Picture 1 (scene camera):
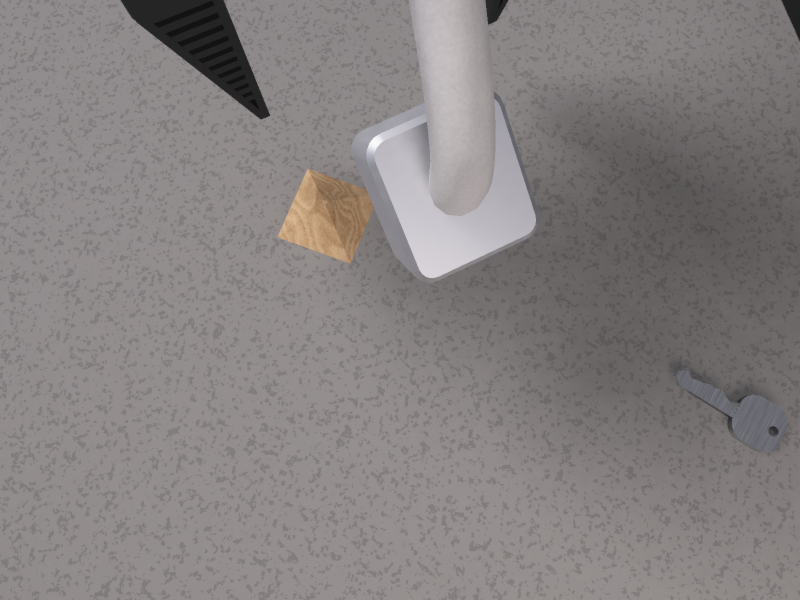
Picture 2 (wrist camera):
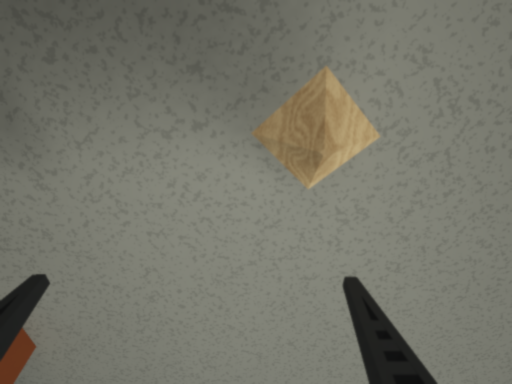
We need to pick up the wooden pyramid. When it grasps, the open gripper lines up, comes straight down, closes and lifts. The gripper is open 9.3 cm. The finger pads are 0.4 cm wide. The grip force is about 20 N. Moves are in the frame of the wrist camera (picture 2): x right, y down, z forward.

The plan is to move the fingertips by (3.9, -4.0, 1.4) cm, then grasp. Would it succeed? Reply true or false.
false
